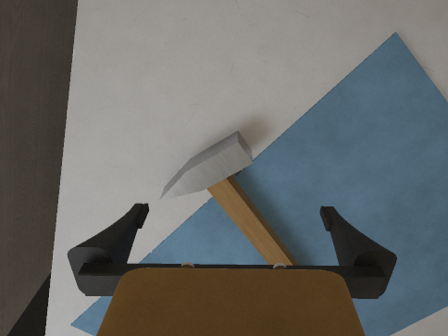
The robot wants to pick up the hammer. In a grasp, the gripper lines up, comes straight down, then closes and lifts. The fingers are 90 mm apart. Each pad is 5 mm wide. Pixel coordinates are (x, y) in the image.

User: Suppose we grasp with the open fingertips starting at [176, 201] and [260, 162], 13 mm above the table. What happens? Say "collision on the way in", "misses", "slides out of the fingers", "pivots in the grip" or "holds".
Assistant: holds
